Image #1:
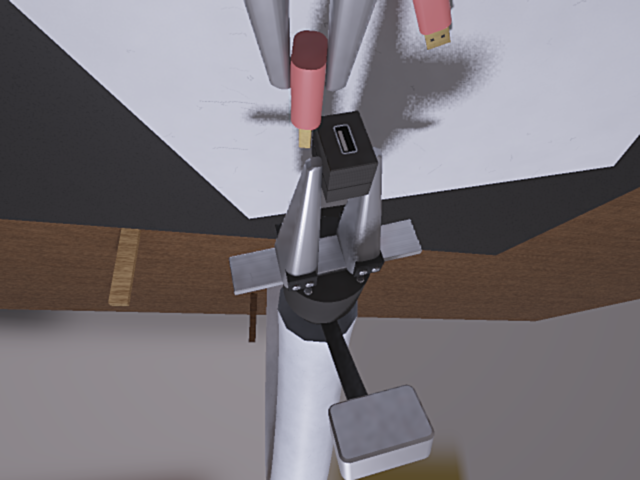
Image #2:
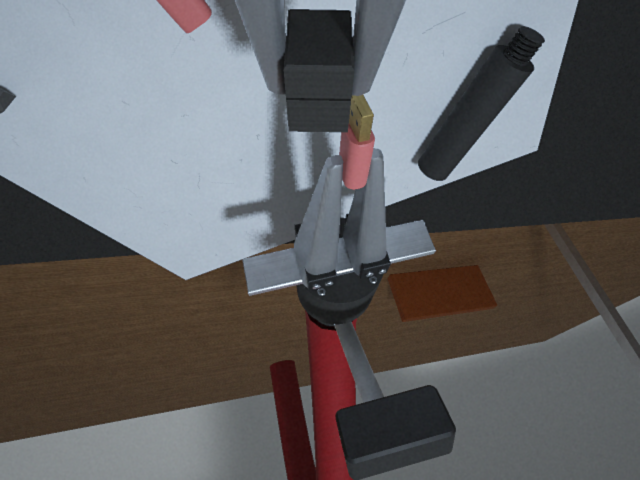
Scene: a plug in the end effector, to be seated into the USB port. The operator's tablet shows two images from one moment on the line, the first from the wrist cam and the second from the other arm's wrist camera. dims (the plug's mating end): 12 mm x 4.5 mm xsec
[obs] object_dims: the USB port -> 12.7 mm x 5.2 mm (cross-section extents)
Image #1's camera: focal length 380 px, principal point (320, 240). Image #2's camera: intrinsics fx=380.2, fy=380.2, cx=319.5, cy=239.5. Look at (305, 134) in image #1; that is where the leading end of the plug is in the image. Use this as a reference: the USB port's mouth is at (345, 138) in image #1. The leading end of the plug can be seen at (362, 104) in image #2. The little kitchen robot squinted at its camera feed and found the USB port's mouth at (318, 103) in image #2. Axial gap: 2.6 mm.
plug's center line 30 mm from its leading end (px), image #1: (308, 71)
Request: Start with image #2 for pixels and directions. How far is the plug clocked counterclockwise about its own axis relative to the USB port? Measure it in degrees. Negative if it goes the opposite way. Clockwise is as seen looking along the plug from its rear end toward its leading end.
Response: -18
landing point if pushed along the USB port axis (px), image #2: (363, 98)
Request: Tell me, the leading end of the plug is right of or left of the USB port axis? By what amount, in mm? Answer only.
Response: right, 14.7 mm
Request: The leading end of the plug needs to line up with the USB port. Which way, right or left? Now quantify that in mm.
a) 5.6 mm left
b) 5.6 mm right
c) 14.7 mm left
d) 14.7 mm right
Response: c
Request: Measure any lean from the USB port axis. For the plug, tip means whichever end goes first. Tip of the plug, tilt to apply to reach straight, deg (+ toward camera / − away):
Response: 2°
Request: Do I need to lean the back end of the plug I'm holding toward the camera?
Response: No.
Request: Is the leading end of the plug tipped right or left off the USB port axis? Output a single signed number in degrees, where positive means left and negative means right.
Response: 0
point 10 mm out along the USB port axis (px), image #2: (318, 125)
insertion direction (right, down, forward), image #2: [0.01, -0.47, -0.88]
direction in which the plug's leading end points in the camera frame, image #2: [0.02, -0.50, -0.87]
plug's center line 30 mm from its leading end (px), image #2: (353, 162)
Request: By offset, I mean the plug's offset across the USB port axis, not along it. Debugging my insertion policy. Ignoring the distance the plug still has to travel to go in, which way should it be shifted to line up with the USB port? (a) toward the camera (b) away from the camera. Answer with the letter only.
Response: a
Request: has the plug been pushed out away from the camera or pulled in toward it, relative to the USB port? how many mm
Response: pushed out away from the camera, 4.0 mm
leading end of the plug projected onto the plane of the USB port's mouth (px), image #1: (305, 139)
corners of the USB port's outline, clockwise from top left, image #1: (334, 127), (347, 125), (356, 151), (343, 153)
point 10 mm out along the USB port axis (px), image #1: (348, 120)
